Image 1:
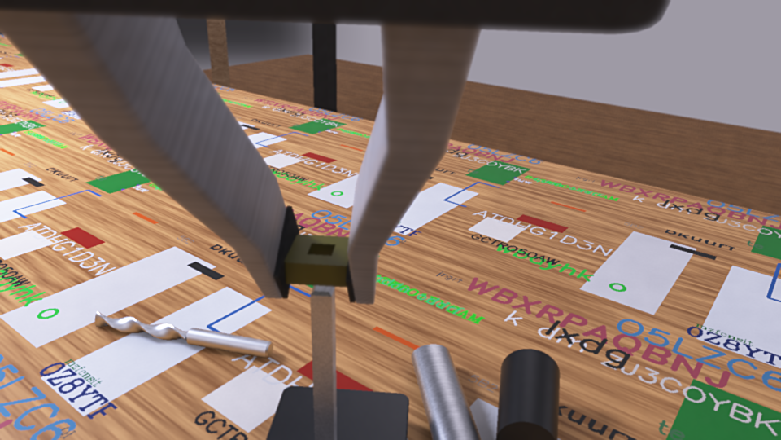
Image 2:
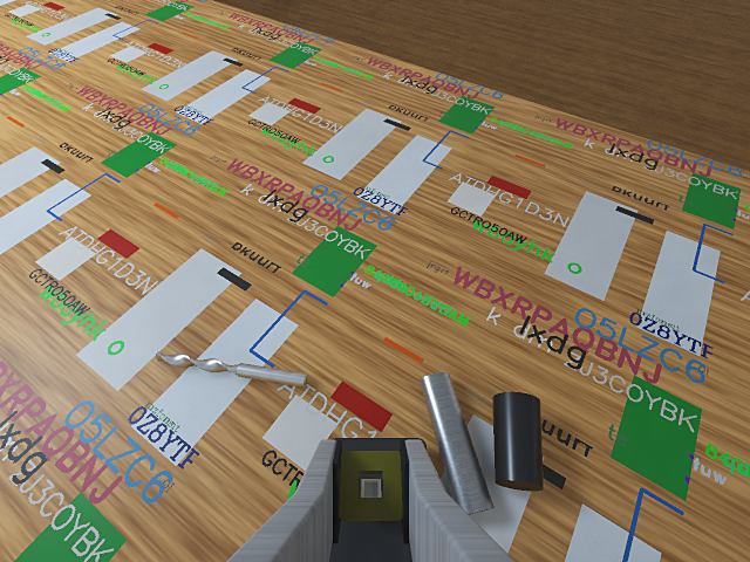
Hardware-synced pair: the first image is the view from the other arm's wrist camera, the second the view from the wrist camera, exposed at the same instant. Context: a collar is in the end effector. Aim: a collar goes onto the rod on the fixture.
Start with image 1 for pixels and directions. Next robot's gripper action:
It's lined up and straight, so push it straight on.
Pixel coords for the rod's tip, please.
(322, 287)
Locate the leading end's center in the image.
(322, 270)
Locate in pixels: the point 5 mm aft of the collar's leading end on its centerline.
(321, 254)
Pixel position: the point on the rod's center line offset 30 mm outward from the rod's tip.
(320, 189)
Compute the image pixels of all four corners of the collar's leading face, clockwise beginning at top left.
(298, 254), (356, 257), (348, 288), (284, 284)
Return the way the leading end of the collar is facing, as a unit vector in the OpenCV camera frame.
[-0.03, 0.91, 0.41]
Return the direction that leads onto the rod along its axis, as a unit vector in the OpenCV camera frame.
[-0.03, 0.91, 0.41]
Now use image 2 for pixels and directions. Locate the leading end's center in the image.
(370, 487)
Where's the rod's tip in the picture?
(371, 489)
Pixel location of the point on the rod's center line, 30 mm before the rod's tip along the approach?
(371, 472)
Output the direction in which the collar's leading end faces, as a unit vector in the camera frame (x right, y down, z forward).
[0.00, 0.58, 0.82]
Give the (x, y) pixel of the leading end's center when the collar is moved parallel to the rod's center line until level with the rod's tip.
(370, 489)
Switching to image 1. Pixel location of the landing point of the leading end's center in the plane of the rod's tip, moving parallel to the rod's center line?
(322, 287)
